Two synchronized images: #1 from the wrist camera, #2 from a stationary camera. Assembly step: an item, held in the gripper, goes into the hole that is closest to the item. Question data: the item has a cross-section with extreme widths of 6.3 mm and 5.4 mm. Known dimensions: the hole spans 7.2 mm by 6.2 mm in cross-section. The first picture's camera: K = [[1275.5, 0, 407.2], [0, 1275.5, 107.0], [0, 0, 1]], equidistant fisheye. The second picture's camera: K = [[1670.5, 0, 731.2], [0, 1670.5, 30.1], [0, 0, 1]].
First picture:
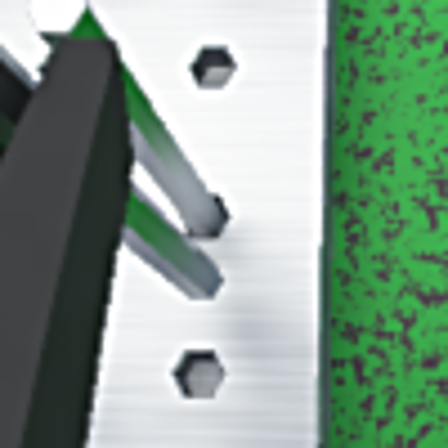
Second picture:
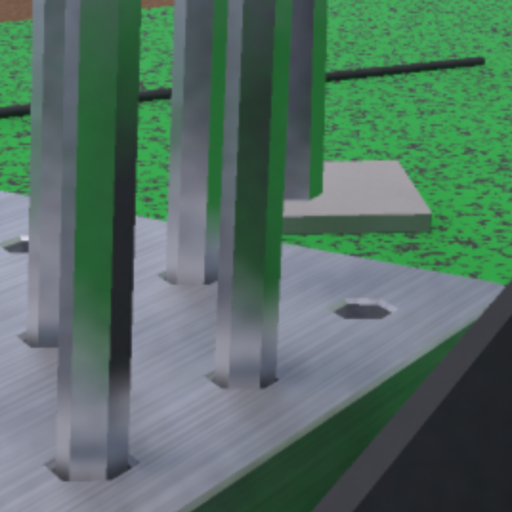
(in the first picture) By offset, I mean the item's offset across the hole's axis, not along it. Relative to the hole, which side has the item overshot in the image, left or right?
Right

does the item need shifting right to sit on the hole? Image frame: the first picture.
no

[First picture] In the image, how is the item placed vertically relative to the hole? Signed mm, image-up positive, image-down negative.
+11 mm

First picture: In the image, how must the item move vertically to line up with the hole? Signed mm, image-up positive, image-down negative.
-11 mm

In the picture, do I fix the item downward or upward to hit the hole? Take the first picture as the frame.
Fix it downward in the picture.

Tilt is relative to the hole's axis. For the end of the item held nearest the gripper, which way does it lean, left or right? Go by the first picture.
left

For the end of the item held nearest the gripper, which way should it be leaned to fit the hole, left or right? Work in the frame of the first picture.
right

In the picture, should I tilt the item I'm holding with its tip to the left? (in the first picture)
Yes
